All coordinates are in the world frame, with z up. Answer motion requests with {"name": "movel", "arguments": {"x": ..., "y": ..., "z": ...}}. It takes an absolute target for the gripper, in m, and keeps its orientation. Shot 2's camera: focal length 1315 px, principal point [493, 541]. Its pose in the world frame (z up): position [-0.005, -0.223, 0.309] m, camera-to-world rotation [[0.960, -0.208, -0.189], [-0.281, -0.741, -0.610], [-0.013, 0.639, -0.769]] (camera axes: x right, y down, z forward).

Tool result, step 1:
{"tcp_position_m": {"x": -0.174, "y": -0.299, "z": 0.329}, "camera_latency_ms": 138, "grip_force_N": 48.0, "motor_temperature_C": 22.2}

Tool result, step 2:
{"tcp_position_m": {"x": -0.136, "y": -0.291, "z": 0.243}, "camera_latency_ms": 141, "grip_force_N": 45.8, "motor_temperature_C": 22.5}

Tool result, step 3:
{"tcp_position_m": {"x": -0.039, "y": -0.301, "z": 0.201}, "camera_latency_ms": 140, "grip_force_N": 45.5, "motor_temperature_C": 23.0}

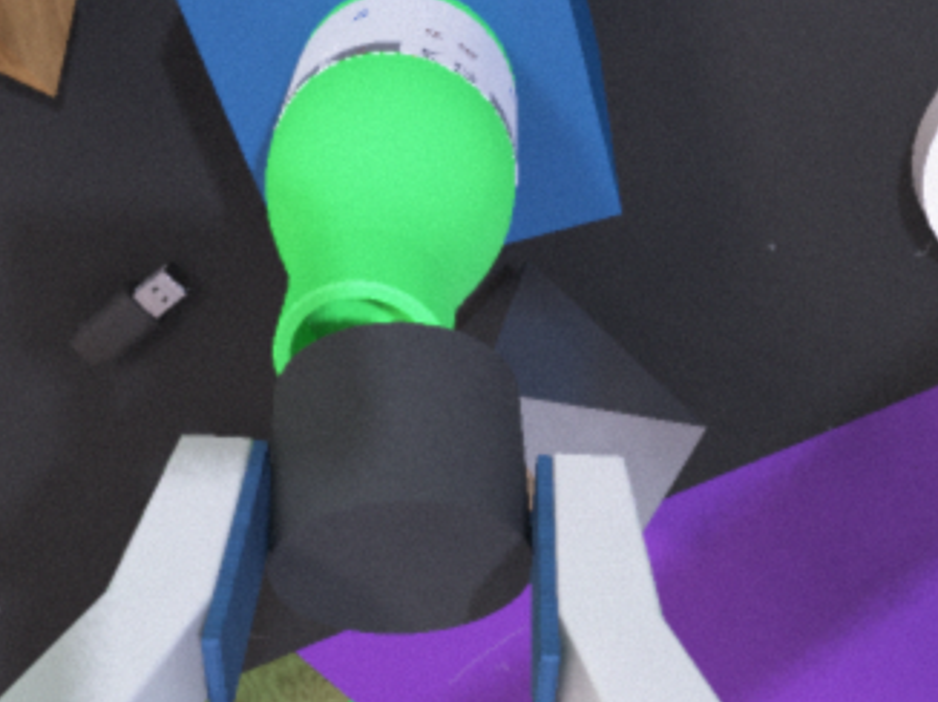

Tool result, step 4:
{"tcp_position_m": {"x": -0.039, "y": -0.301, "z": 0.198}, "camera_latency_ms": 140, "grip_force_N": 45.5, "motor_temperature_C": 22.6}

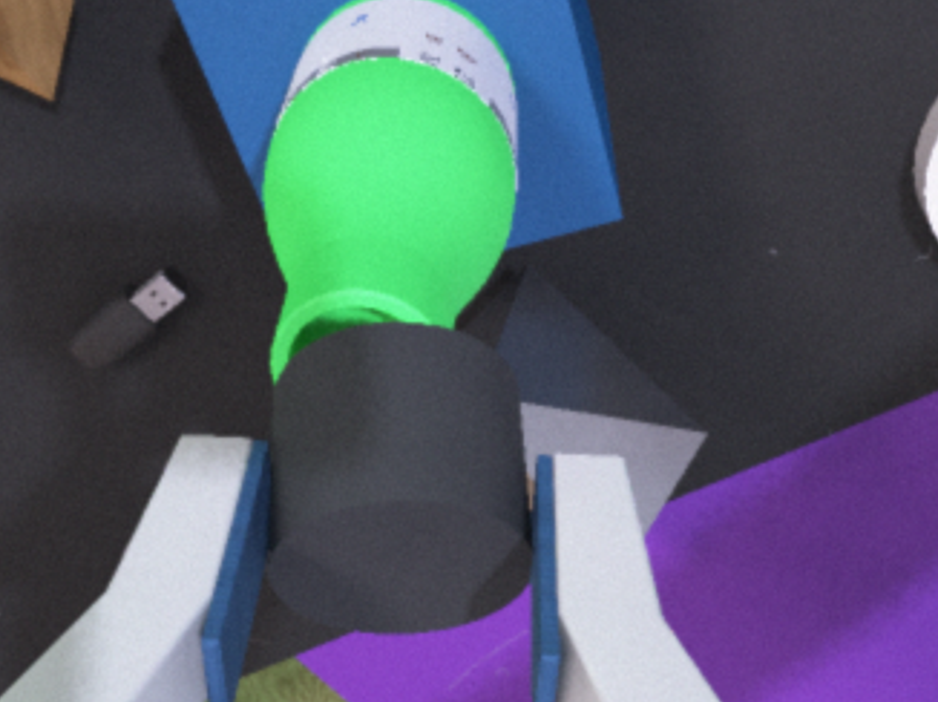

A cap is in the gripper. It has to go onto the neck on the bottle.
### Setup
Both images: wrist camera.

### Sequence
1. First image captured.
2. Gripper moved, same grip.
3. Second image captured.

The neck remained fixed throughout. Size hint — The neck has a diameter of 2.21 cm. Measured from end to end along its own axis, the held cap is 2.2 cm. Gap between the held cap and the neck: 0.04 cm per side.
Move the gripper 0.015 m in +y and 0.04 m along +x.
{"name": "movel", "arguments": {"x": 0.001, "y": -0.286, "z": 0.198}}
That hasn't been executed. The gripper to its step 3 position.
{"name": "movel", "arguments": {"x": -0.039, "y": -0.301, "z": 0.201}}
